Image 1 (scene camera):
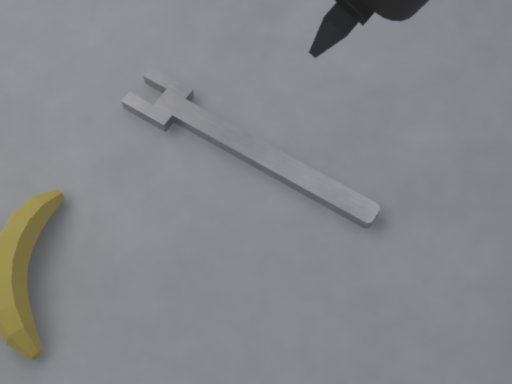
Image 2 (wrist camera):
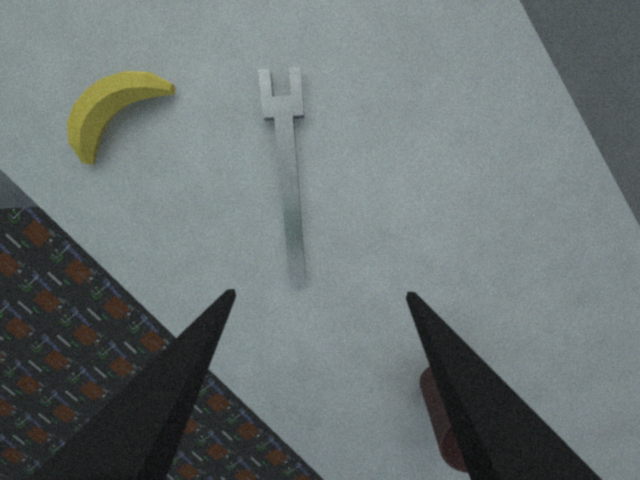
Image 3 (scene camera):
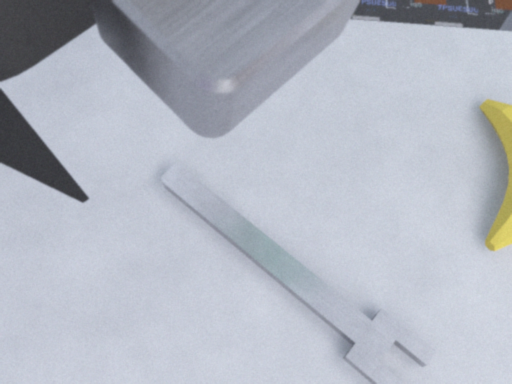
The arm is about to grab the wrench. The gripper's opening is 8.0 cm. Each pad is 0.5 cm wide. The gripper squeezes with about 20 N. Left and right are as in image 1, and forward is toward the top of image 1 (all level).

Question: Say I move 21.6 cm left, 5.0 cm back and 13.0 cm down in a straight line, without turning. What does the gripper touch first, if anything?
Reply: Nothing
